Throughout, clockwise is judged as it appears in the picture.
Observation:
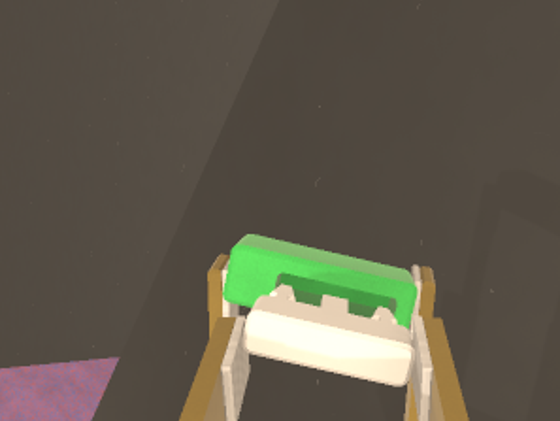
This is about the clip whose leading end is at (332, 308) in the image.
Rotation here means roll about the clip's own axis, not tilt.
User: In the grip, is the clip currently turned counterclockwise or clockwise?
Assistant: clockwise

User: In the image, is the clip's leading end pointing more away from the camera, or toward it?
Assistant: away
